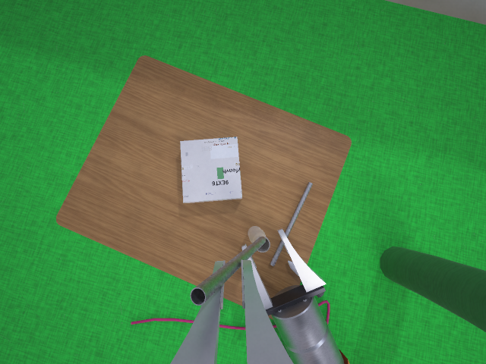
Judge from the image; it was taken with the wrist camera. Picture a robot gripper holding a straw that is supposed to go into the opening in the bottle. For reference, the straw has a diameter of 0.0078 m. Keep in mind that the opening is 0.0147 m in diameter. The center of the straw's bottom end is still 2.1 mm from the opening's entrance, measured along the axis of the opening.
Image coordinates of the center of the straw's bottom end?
(262, 240)
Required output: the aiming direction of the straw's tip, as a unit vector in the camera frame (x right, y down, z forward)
[0.29, 0.08, 0.95]
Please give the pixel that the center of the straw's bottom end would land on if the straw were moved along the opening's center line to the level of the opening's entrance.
(262, 239)
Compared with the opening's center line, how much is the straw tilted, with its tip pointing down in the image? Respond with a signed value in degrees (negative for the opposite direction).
-2
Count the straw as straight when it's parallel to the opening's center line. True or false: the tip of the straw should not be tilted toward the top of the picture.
True
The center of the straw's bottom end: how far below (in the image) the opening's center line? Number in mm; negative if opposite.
-5.0
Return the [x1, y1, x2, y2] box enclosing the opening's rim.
[255, 237, 269, 251]
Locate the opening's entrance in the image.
(262, 244)
